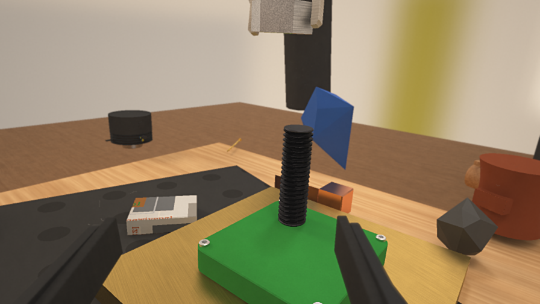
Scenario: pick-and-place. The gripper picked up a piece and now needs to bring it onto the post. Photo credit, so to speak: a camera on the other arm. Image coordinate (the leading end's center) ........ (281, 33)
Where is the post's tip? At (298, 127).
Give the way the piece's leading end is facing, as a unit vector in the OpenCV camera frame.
[-0.04, 0.94, 0.35]

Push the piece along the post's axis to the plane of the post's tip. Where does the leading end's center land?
(276, 125)

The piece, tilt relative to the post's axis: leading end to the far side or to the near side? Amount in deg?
far side, 4°

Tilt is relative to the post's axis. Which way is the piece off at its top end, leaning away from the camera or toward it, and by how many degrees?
Toward the camera, 4°

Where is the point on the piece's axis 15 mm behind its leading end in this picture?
(282, 5)

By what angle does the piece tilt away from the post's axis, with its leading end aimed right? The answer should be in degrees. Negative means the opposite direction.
0

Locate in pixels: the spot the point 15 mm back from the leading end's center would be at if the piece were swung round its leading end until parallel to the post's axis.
(282, 5)

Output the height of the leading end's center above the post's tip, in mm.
56.4 mm

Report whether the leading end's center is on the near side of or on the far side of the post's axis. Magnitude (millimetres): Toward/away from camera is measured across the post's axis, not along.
Can't tell exactly from this view: somewhere between 6.0 mm to the near side and 7.0 mm to the far side. I'd look again from closer, or from another side.
